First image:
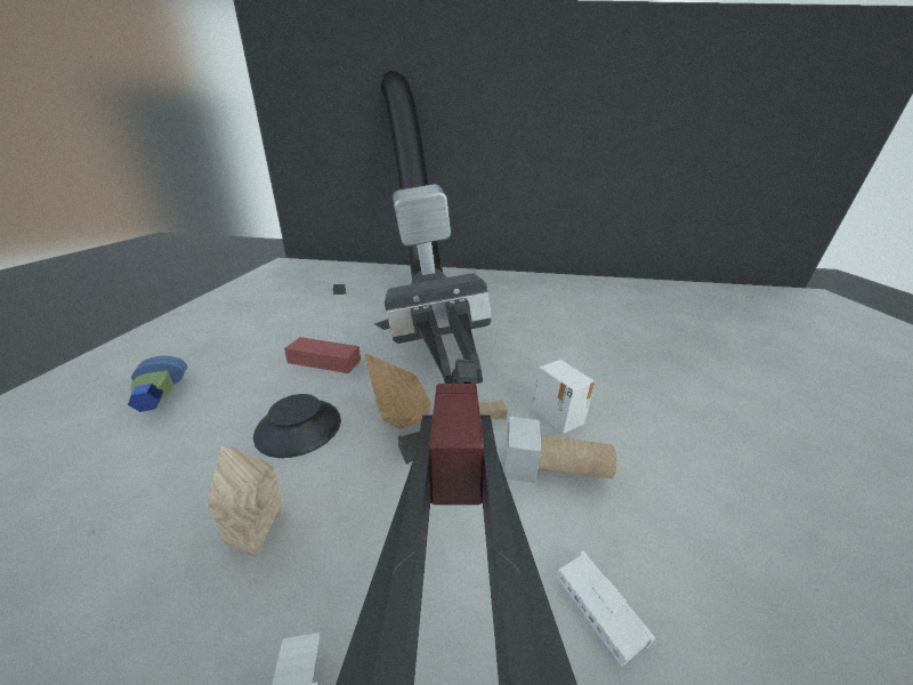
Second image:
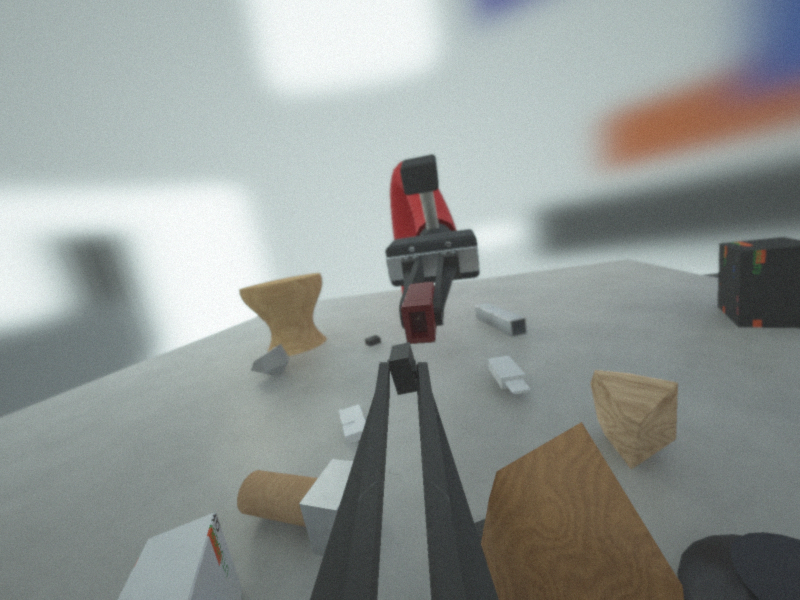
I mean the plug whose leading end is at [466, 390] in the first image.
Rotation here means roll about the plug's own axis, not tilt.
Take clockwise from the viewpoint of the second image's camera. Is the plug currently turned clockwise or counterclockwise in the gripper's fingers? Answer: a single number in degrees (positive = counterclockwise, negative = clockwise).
15

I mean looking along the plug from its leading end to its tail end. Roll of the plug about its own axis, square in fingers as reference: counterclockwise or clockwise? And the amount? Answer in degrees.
Clockwise, 15°

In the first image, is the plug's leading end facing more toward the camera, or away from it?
Toward

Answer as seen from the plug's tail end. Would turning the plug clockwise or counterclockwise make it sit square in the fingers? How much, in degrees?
Clockwise, 15°

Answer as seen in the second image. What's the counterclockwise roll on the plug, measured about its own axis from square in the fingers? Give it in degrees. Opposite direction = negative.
15
